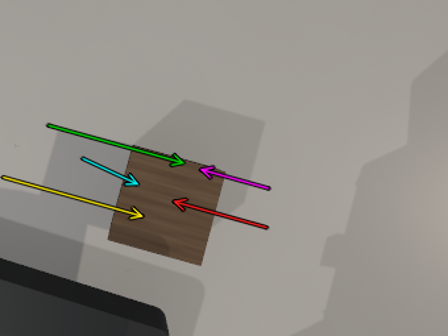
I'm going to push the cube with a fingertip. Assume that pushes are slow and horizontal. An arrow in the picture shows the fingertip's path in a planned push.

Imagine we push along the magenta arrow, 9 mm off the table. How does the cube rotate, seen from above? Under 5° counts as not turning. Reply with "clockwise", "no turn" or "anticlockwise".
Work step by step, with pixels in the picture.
The push goes from (268, 188) to (201, 169).
In the picture, it goes mostly left.
The center of mass is at (163, 199).
The push's line passes above the center of mass.
Pushing left, above the center of mass, turns it counterclockwise.
Answer: anticlockwise
